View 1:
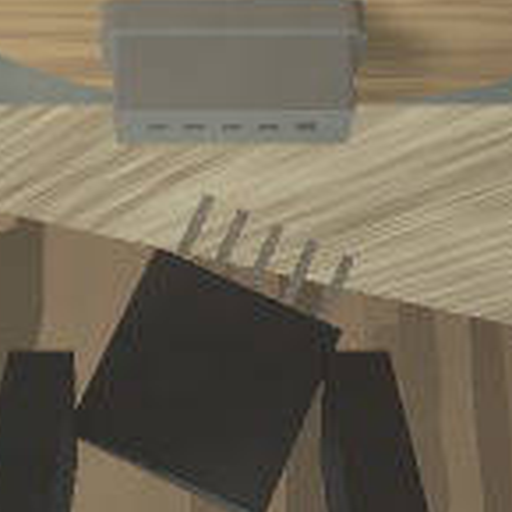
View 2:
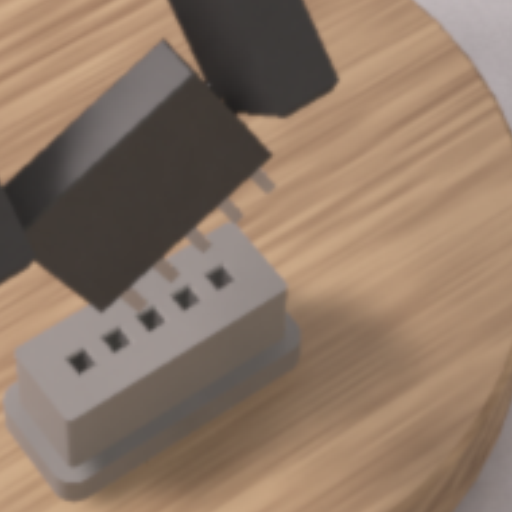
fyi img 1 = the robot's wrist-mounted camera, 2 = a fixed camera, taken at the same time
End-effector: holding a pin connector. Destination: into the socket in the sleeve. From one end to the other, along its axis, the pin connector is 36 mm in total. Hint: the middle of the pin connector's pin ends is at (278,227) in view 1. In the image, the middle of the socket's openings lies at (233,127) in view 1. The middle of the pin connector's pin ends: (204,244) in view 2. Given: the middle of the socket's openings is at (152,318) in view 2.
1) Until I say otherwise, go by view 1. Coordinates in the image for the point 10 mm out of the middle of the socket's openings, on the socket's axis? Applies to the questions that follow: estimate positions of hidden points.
(233,197)
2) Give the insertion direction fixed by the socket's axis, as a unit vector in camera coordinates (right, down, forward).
[0.00, -0.92, 0.40]
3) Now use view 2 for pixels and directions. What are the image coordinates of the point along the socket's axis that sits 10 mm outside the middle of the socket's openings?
(151,272)
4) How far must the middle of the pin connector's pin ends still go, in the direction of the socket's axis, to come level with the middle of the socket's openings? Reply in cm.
1.33 cm
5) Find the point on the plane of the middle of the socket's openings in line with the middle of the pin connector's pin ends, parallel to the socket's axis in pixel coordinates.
(204,307)
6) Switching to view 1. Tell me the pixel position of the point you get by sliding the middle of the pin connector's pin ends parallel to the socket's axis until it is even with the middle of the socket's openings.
(276,134)
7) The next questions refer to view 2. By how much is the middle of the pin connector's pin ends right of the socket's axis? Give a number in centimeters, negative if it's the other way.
0.63
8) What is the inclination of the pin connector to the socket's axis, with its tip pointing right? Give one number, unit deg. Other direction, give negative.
21
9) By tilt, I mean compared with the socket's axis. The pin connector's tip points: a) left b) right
b
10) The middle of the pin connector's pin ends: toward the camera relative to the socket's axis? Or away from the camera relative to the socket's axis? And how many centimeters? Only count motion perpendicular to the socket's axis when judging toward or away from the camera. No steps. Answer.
away, 0.15 cm
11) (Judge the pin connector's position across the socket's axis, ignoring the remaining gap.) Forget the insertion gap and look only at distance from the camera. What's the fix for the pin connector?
Move it toward the camera.
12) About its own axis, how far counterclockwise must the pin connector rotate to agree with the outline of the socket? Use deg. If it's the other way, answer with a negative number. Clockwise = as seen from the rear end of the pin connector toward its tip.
0
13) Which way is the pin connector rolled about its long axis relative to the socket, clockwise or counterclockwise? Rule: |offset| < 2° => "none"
none
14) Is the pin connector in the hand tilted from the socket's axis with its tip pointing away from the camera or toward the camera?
away
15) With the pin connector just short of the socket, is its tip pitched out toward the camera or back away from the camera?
Back away from the camera
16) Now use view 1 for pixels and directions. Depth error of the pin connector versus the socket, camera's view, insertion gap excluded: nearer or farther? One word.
farther
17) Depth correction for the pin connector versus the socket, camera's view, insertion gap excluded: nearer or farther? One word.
nearer
